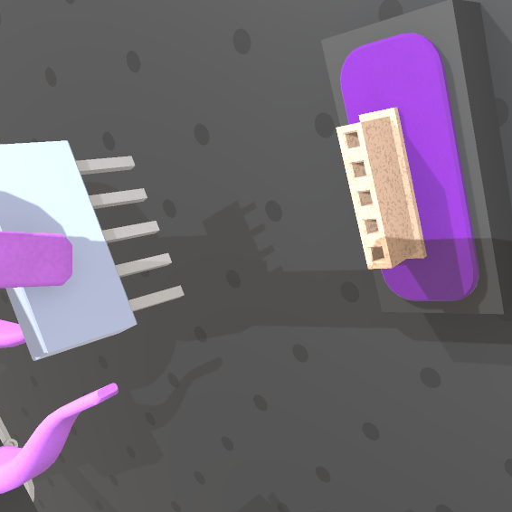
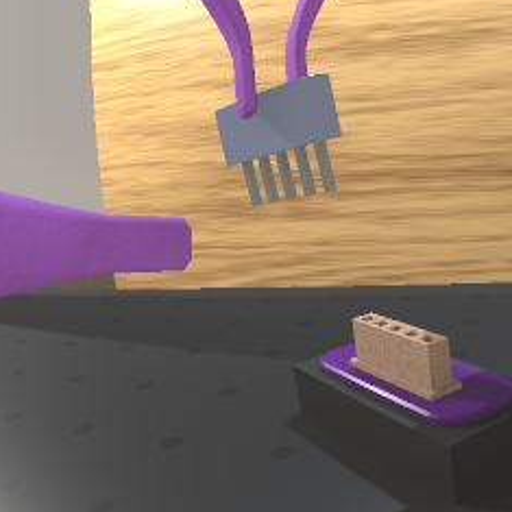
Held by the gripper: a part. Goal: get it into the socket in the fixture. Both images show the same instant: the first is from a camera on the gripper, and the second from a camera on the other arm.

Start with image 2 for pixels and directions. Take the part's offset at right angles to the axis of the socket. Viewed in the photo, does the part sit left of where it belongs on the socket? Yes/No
Yes
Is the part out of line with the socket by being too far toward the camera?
Yes
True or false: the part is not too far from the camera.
True
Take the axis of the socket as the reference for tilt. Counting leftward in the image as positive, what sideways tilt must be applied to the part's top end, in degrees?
-9°
